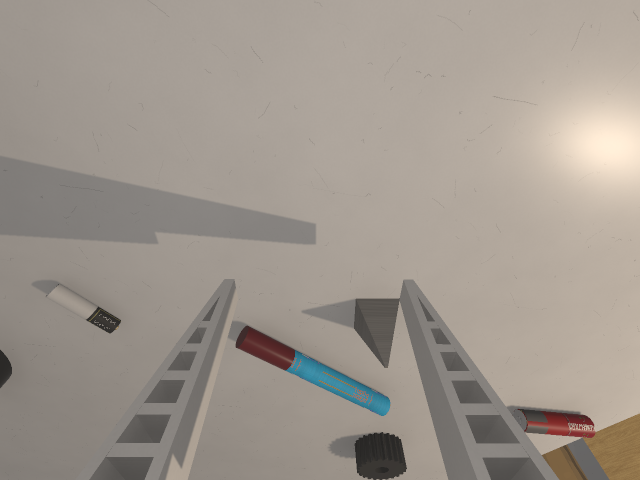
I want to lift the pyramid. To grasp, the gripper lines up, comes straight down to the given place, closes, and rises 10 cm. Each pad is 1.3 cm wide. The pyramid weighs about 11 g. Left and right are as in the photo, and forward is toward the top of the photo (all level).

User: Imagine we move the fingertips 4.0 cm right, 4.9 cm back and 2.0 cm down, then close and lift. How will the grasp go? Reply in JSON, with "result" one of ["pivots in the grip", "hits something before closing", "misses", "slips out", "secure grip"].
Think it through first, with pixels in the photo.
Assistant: Open fingertips: [318, 325] and [446, 326]
Their height above the table: 1.8 cm
Way in: clear.
The fingers overlap it by 1.8 cm from their tips.
Width at the pads: 1.6 cm
Once gripped, the pads press on it about 20° from head-on.
Weight: about 11 g
Center of mass: [378, 326], 0.5 cm horizontally from the middle of where it's gripped
The pads can hold that.
Answer: {"result": "secure grip"}
